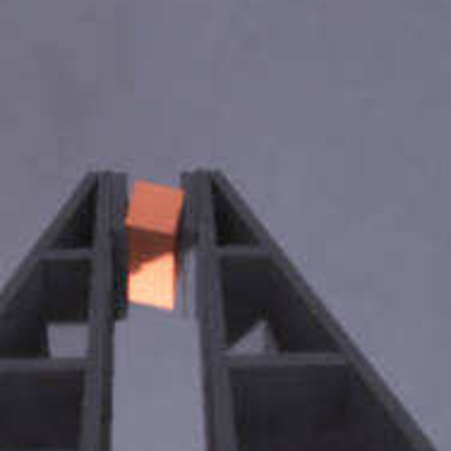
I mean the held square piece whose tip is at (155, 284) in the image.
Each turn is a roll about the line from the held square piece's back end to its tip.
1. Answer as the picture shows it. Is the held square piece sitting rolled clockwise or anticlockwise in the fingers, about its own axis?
Clockwise

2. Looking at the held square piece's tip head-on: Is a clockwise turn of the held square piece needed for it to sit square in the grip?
Yes

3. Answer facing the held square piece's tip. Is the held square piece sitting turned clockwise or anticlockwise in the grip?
Anticlockwise

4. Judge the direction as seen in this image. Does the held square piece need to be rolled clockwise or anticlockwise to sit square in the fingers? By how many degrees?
14° anticlockwise
